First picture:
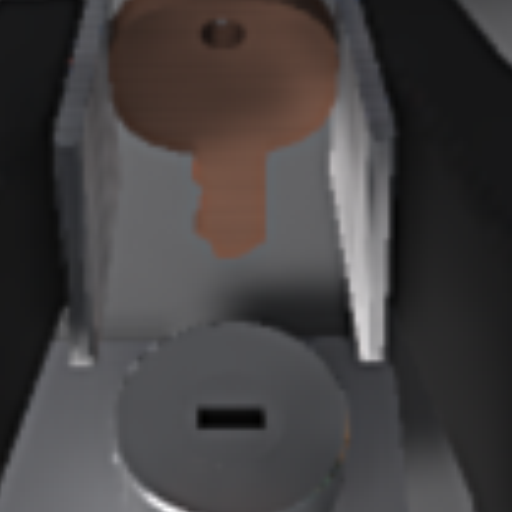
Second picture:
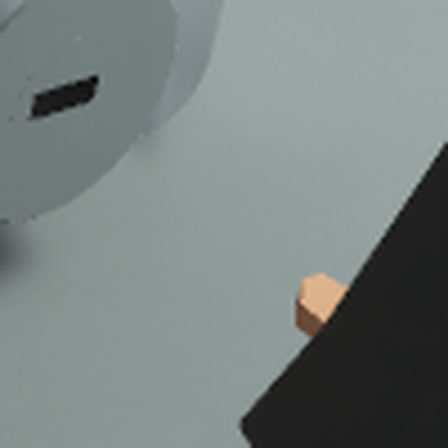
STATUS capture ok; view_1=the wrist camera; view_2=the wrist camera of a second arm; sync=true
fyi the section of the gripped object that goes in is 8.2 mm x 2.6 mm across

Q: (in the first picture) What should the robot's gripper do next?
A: It's lined up and straight, so push it straight in.
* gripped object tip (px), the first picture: (227, 248)
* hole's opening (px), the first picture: (230, 418)
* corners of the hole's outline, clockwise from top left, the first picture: (196, 408), (264, 406), (265, 429), (196, 430)
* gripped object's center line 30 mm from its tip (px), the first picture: (223, 61)
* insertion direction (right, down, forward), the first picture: [0.04, 0.66, 0.75]
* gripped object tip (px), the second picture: (308, 287)
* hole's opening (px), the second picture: (64, 97)
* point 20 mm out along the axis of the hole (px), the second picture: (181, 190)
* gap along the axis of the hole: 39.8 mm
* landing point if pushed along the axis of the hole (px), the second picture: (64, 94)
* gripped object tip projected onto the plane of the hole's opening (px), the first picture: (230, 420)
